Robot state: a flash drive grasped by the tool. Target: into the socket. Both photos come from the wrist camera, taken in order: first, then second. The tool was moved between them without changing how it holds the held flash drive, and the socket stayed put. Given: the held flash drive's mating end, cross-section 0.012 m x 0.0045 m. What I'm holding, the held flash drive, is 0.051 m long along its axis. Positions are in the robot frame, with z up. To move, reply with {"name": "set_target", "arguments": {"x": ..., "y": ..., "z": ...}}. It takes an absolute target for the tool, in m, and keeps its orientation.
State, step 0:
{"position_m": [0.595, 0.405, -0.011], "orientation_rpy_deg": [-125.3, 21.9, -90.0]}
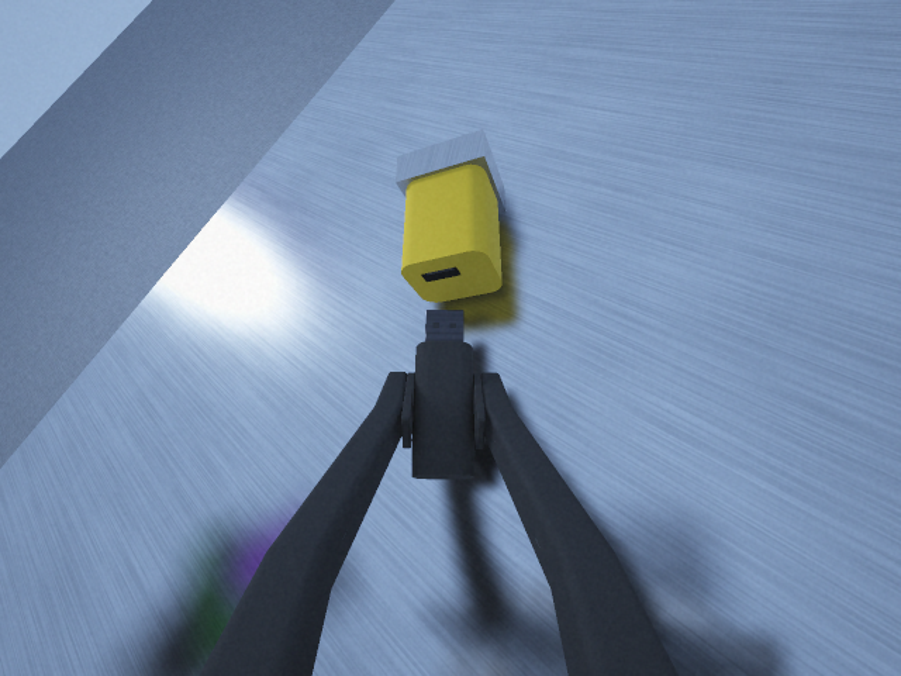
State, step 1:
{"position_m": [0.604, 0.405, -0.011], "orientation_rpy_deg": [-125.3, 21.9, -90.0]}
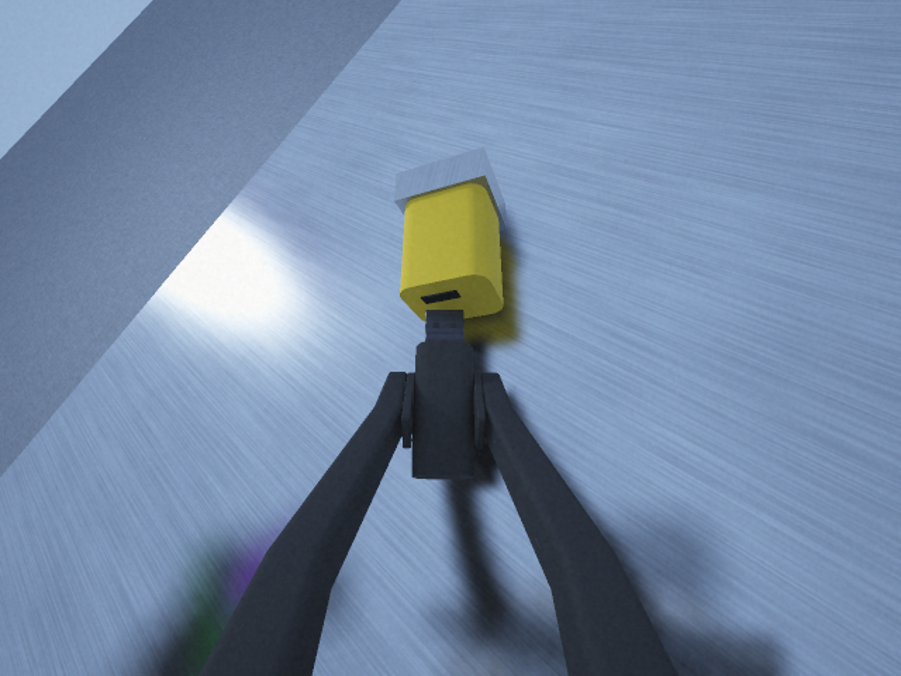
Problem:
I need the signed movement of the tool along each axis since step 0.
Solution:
[0.009, 0.000, 0.000]

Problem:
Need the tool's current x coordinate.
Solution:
0.604 m
